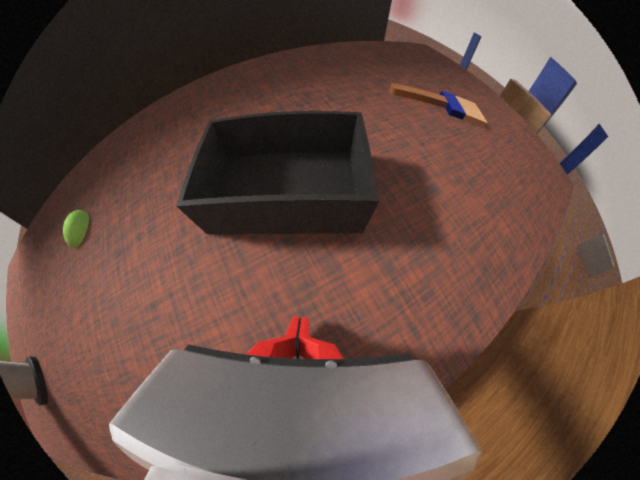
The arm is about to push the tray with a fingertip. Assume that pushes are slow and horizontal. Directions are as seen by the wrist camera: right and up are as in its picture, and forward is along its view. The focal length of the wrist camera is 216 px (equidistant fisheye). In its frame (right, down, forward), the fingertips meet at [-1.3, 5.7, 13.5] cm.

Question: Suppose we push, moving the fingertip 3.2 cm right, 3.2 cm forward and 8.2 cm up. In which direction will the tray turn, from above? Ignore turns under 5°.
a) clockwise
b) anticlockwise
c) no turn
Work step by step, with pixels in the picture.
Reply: The push goes from [300, 326] to [344, 208].
In the picture, it goes mostly up.
The center of mass is at [281, 174]. Projected to the push's height, it's at [282, 180].
The push's line passes right of the center of mass.
Pushing up, right of the center of mass, turns it counterclockwise.
Answer: b
